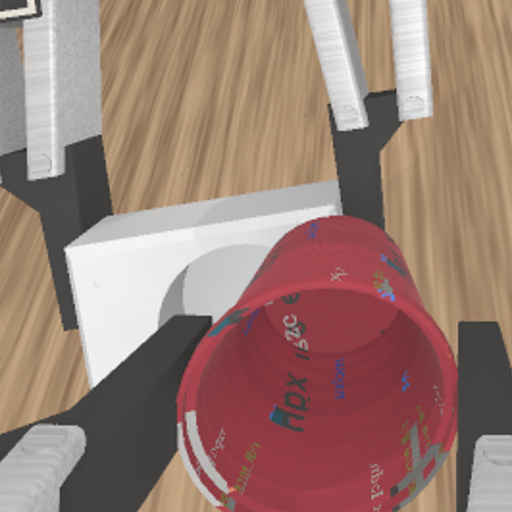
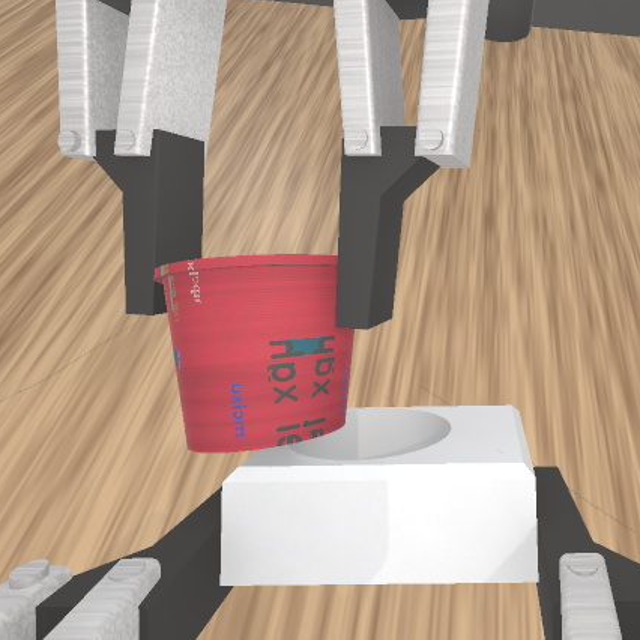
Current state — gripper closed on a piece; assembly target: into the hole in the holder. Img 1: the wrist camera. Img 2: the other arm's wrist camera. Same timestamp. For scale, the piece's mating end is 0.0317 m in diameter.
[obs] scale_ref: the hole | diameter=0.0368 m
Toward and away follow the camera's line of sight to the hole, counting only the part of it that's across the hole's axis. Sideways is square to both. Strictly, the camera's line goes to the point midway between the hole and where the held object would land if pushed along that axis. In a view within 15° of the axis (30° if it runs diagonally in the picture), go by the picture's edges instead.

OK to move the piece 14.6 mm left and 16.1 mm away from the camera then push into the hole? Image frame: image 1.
Not yet. Swing the piece's rear end 6 deg left and 3 deg toward the camera, pivoting on its leading end. Then make that move, and guide it straight in.
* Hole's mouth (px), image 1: (245, 327)
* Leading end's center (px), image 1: (334, 286)
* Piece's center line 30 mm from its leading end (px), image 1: (324, 385)
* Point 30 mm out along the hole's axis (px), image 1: (196, 424)
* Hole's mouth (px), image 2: (371, 430)
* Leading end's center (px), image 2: (270, 432)
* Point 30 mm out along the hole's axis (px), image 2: (371, 300)
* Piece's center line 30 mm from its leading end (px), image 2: (268, 295)
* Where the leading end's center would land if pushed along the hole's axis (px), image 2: (270, 441)
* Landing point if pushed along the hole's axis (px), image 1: (335, 281)
